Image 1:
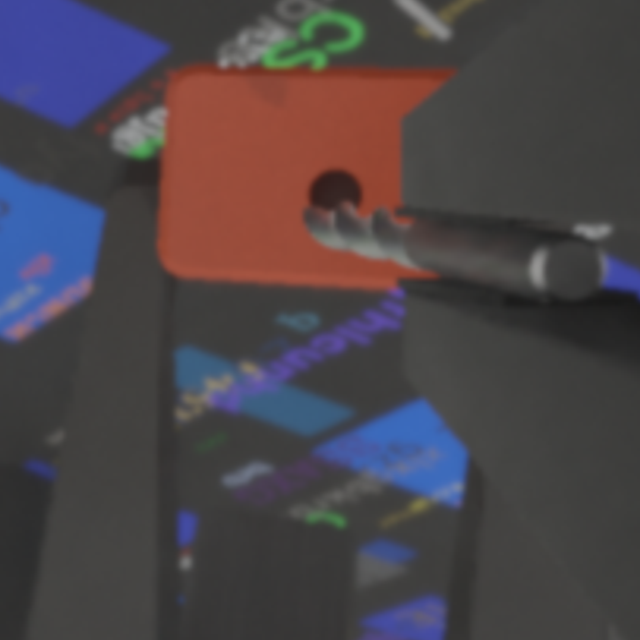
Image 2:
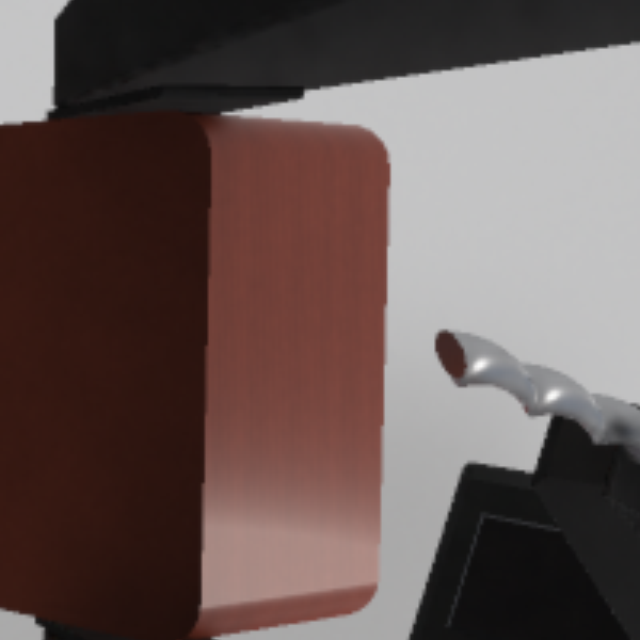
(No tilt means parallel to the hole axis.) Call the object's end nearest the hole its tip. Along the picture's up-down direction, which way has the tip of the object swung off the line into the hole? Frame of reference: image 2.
Upward
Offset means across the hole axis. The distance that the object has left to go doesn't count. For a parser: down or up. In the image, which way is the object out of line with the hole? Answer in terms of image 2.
up
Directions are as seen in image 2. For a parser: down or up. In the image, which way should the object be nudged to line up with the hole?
down
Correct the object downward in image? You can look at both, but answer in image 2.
Yes
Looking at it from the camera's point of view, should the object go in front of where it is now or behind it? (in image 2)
behind
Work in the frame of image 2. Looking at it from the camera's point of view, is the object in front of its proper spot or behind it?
front
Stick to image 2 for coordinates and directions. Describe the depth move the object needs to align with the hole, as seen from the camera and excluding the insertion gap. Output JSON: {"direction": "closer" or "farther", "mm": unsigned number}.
{"direction": "farther", "mm": 2.5}
